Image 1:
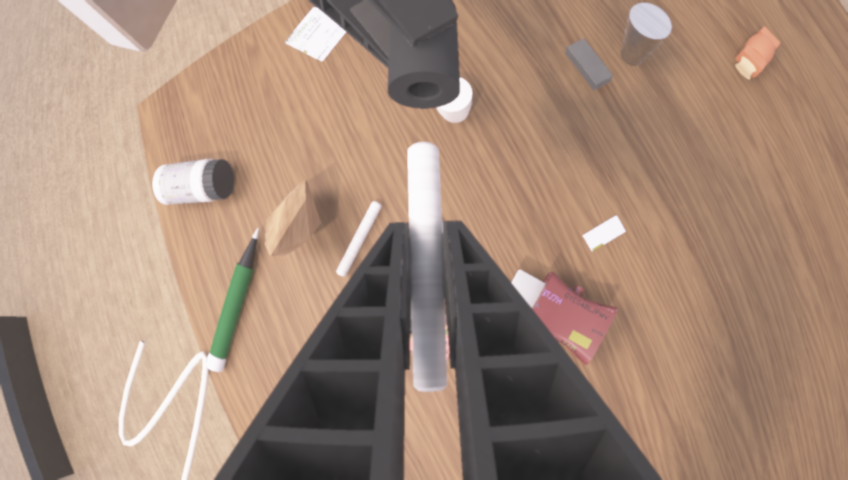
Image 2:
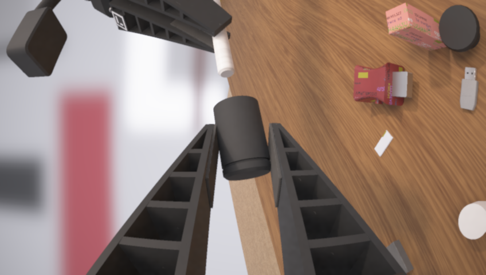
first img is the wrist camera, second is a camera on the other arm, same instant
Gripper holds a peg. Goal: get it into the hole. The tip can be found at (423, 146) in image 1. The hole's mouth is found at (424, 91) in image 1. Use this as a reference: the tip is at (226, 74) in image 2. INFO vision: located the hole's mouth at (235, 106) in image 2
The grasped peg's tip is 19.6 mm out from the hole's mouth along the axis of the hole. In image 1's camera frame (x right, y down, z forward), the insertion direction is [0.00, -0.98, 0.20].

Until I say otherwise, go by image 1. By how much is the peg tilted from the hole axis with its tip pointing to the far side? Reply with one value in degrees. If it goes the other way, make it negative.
0
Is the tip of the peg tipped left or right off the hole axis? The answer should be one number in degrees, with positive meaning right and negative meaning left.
-1
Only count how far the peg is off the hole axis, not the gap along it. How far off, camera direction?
1.5 mm too close to the camera.
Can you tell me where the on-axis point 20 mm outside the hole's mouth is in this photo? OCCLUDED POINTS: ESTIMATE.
(424, 150)
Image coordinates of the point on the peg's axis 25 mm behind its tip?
(425, 231)
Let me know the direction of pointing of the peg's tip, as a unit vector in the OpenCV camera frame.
[-0.03, -0.98, 0.21]
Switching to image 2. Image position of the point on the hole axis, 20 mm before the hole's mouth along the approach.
(229, 73)
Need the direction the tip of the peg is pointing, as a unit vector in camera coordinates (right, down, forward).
[0.18, 0.92, -0.34]
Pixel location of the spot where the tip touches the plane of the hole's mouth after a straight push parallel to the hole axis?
(232, 106)
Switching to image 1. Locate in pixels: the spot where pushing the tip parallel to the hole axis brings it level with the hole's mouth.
(423, 88)
